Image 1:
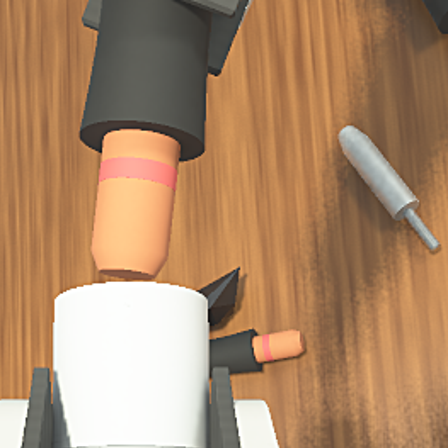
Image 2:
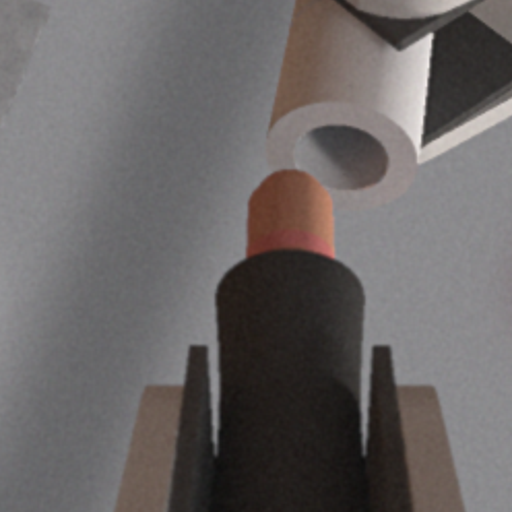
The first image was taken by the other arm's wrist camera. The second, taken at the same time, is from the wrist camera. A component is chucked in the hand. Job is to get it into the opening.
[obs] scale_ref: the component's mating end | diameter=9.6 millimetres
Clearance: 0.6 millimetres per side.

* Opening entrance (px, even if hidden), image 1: [131, 304]
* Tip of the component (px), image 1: [127, 274]
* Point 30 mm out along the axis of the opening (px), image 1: [131, 67]
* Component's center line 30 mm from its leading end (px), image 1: [154, 35]
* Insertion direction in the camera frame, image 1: [0.00, 0.99, -0.15]
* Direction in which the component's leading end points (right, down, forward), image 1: [-0.11, 0.99, -0.01]
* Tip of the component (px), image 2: [290, 192]
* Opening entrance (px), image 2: [340, 159]
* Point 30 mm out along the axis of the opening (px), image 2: [305, 380]
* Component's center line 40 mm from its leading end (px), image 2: [290, 496]
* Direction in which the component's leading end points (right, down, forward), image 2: [-0.01, -0.81, 0.59]
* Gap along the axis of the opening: 5.3 mm
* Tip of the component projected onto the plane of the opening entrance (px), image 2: [296, 158]
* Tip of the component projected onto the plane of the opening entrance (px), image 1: [127, 316]

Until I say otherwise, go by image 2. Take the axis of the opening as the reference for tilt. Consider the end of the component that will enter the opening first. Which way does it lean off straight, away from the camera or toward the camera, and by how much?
Away from the camera, 7.3°

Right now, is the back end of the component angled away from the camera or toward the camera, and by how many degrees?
Toward the camera, 7.3 degrees

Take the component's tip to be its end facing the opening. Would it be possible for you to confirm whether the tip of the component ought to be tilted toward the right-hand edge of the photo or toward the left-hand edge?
It ought to be tilted toward the right-hand edge.

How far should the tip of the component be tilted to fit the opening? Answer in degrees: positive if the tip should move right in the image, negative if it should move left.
+7.5°

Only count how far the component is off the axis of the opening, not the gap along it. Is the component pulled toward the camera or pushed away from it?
pushed

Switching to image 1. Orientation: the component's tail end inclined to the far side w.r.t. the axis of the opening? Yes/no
No

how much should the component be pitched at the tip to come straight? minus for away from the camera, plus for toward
+8.3°
